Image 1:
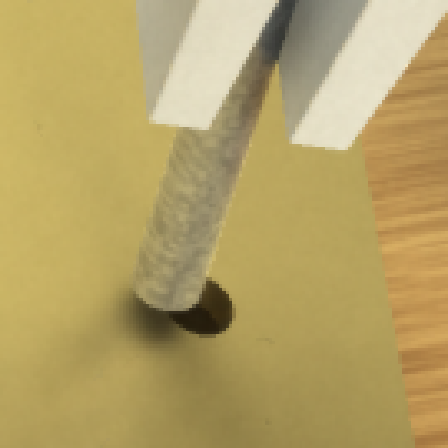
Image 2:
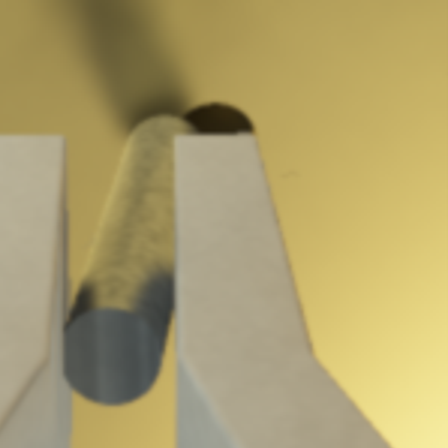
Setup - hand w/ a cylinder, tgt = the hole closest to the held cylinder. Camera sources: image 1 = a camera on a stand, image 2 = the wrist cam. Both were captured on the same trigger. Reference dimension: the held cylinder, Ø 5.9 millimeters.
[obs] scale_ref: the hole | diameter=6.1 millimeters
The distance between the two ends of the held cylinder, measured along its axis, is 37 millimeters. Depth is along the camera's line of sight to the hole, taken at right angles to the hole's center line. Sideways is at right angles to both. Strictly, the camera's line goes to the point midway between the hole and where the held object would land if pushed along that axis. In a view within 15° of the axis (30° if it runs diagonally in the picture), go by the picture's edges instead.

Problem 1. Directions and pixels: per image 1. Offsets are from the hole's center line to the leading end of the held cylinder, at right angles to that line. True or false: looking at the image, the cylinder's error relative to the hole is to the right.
False
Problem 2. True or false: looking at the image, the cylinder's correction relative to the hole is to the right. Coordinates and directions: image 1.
True
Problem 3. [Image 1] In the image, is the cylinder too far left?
Yes
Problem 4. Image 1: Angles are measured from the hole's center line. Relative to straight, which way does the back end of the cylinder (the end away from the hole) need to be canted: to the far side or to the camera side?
Camera side
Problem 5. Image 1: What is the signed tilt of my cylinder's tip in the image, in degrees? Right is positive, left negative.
9°
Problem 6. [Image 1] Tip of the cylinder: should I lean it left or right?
Left.
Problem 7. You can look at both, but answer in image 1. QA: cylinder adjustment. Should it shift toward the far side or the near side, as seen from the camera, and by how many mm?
Far side, 2 mm
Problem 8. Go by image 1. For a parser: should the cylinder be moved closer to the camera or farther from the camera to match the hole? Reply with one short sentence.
It should be moved farther from the camera.
